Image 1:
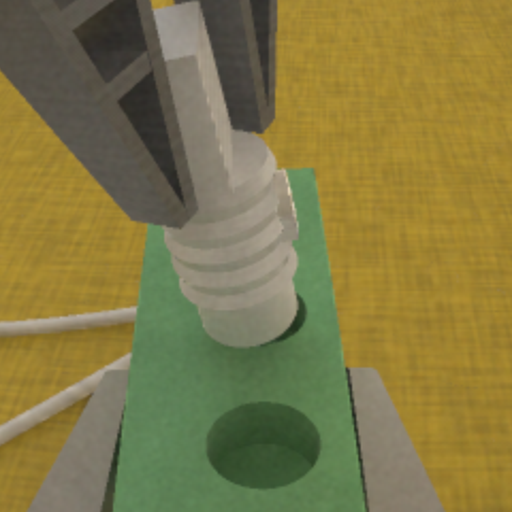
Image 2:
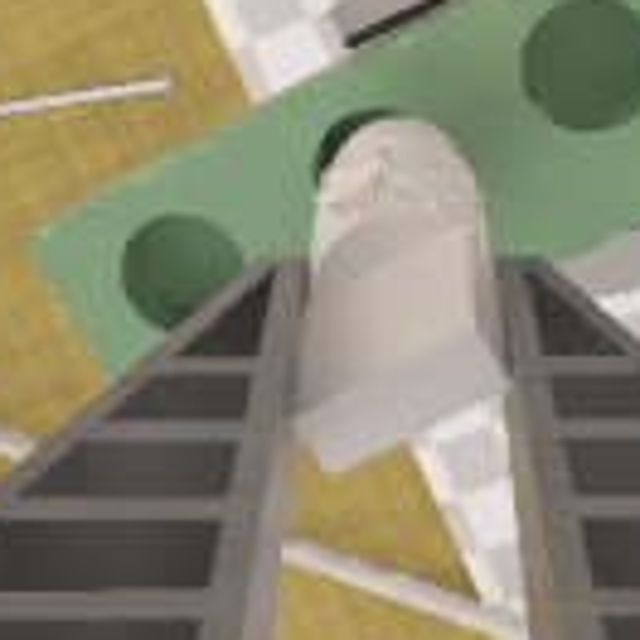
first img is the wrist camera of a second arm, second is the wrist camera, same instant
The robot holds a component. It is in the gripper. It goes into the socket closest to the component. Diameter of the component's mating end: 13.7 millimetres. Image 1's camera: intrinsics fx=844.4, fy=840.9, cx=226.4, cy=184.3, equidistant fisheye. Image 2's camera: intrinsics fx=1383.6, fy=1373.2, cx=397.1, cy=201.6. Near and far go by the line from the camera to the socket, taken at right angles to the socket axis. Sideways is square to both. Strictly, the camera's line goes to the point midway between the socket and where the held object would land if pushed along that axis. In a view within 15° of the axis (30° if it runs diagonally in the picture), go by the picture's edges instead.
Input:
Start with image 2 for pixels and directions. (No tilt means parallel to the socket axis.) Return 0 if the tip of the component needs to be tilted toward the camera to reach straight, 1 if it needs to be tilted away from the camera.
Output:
1

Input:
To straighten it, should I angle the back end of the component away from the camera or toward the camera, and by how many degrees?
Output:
Toward the camera, 6 degrees

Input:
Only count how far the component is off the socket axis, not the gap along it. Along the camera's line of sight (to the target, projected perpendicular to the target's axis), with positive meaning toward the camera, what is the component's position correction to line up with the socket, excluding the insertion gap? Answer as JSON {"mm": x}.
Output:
{"mm": -1}

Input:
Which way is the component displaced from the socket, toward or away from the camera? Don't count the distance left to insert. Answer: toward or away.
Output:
toward

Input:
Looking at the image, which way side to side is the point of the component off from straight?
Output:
Left

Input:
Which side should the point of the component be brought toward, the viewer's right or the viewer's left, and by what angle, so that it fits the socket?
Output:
The viewer's right, 8°

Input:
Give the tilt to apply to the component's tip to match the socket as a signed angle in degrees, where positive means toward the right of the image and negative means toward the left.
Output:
+8°

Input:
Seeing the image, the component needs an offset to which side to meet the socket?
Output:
The left

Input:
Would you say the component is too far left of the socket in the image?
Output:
No
